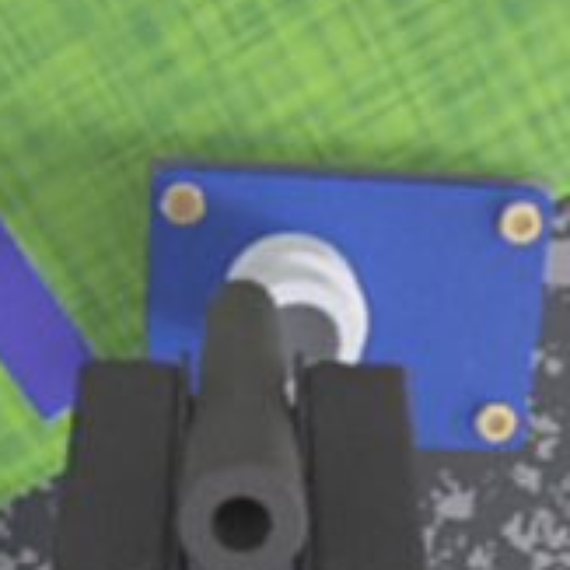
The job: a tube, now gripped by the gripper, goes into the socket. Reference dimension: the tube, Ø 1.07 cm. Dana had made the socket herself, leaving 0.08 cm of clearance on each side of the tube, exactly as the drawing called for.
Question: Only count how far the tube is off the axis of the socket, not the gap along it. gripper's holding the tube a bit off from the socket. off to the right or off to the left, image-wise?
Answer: to the left

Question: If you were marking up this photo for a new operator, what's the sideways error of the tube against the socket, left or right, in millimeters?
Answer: Left, 8.1 mm

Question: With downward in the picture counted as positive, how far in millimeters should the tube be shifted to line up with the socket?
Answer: +4.7 mm

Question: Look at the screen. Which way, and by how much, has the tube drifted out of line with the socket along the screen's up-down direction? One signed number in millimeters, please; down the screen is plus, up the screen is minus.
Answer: -4.7 mm

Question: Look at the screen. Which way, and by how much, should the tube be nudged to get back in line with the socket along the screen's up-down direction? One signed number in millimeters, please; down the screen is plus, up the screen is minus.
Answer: +4.7 mm
